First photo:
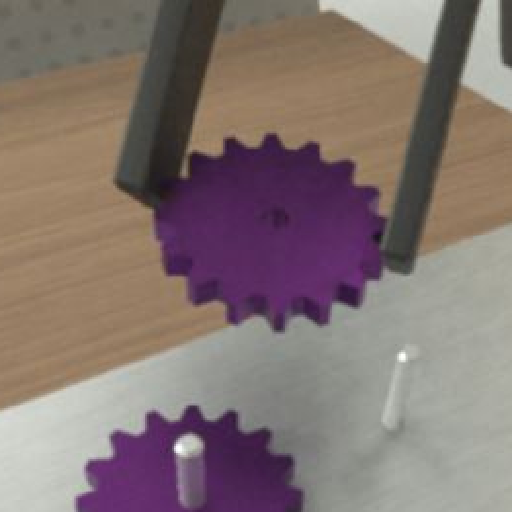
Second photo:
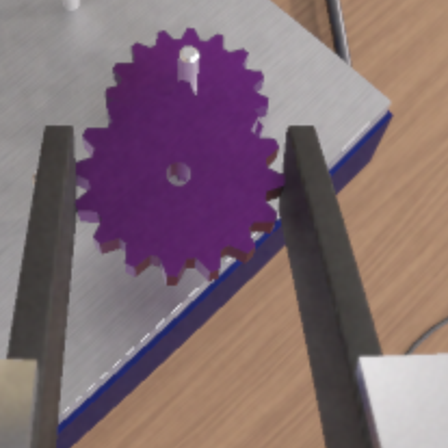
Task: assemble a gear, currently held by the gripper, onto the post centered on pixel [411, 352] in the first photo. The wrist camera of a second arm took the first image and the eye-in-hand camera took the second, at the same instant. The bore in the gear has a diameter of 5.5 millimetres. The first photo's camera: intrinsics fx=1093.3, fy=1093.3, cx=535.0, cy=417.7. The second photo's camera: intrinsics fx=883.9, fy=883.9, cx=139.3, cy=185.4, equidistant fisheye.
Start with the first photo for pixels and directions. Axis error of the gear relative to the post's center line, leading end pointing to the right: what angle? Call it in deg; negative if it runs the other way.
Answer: 0
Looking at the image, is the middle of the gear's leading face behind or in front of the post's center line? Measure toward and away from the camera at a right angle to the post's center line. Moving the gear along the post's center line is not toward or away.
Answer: Behind
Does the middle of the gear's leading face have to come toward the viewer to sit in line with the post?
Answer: Yes
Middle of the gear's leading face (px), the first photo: (274, 240)
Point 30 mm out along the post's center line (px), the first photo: (432, 268)
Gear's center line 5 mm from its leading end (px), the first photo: (275, 224)
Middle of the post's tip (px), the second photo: (41, 177)
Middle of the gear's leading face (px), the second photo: (178, 186)
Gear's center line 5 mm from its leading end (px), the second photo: (178, 177)
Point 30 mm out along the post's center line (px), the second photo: (24, 122)
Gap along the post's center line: 14.2 mm
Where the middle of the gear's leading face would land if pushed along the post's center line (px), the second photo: (177, 208)
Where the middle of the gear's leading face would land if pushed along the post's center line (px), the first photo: (272, 281)
